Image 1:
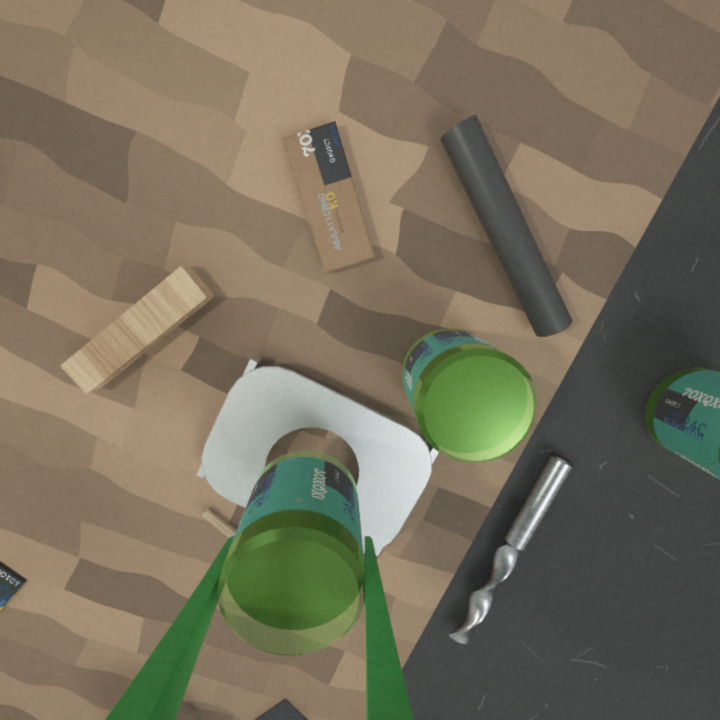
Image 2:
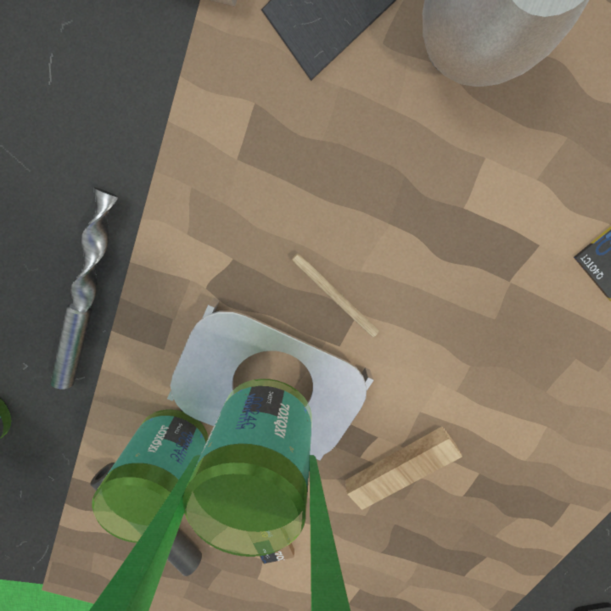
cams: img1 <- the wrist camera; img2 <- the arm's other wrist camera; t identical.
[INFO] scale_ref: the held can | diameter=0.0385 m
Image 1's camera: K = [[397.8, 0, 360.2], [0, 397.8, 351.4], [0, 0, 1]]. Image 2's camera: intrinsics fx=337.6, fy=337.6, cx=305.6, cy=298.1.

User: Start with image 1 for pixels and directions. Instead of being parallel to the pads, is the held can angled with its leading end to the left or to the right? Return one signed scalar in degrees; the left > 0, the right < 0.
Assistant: +3
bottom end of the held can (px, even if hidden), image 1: (306, 496)
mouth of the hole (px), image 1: (312, 471)
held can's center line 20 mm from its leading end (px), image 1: (301, 530)
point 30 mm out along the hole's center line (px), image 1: (301, 514)
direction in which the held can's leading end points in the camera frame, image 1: [-0.06, -0.20, 0.98]
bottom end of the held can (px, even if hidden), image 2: (268, 414)
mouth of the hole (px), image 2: (272, 386)
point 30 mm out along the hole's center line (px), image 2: (265, 429)
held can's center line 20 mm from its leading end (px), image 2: (259, 448)
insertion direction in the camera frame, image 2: [0.00, -0.33, 0.94]
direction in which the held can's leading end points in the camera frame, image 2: [0.06, -0.33, 0.94]
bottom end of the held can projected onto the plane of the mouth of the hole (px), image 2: (272, 388)
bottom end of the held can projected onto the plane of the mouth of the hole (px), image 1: (312, 470)
